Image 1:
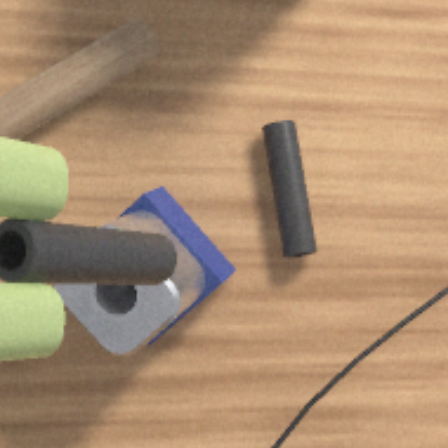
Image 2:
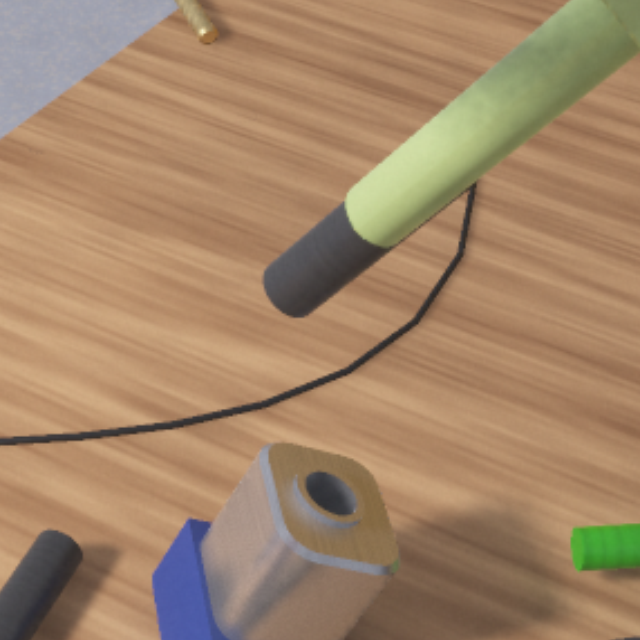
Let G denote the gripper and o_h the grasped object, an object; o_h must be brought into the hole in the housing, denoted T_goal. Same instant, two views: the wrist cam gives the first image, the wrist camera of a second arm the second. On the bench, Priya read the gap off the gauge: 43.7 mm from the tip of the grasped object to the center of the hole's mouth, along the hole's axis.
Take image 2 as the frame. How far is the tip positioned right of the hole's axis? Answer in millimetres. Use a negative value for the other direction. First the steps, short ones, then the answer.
Tip at x=289, y=289, hole at x=331, y=493
Gap along the axis ≈ 43.7 mm
Pushed straight in, it lands at x=189, y=452
Its miss has a component of 141.0 px left
Scale that way ≈ 4.92 px/mm
Offset = 141.0 / 4.92 = 28.7 mm
Answer: -28.7

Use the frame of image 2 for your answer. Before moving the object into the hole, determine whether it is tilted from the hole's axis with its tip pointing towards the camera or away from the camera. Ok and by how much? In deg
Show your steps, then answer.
If it were straight, the object would be seen about 61° from end-on
It's seen about 46° from end-on
Its rear end leans 61 - 46 = 15° towards the camera, so its tip points away from the camera
Answer: 15° away

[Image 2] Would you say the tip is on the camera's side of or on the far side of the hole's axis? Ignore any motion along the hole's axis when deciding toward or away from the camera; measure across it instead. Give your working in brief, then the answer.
Image 2: tip at x=289, y=289, hole at x=331, y=493
Image 1: tip at x=155, y=259, hole at x=116, y=294
Let g be the gap along the axis, d the offset away from image 2's camera, and s the offset to the right in image 2
s ≈ -28.7 mm
In image 2 it looks 26.0 mm out along the axis: 0.82 g + 0.58 d + 0.03 s = 26.0
In image 1 it looks -1.7 mm across the axis (down is positive): 0.91 d - 0.42 s = -1.7
Solving: g = 43.4 mm, d = -15.1 mm
Answer: Camera's side

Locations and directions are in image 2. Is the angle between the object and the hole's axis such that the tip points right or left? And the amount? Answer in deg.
15° left
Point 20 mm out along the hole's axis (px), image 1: x=89, y=312
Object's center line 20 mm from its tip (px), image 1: x=99, y=255
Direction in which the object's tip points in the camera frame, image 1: [0.42, 0.01, 0.91]
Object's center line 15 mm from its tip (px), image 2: x=337, y=250
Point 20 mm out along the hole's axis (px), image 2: x=378, y=426
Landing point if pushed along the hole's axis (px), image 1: x=203, y=228
